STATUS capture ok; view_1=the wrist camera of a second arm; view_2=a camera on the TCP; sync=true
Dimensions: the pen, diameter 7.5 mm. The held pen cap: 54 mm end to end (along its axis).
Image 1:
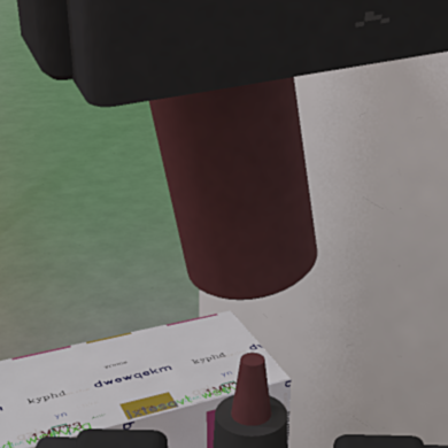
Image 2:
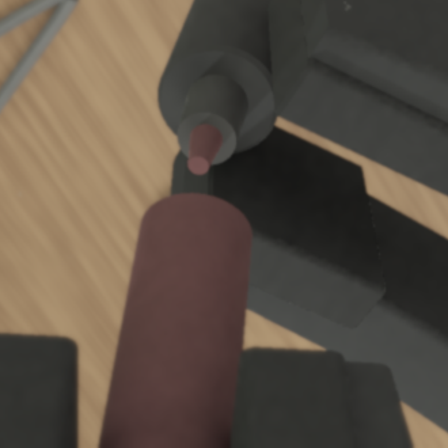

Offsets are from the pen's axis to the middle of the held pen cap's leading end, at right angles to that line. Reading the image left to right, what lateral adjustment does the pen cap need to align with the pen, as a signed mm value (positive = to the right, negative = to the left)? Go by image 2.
-1.6 mm
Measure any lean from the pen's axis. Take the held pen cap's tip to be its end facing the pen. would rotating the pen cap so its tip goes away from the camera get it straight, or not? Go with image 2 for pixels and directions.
yes
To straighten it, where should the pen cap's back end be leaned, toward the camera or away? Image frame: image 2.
It should be leaned toward the camera.
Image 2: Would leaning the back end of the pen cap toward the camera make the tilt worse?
No
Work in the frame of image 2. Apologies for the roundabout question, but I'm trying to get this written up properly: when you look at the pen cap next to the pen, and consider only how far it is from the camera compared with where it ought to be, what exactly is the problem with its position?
It's too far from the camera
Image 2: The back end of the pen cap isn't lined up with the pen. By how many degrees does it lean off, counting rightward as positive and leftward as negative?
+6°
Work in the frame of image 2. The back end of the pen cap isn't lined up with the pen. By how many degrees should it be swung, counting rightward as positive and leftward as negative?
-6°
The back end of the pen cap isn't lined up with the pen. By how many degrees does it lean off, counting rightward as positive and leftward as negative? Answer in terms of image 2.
+6°
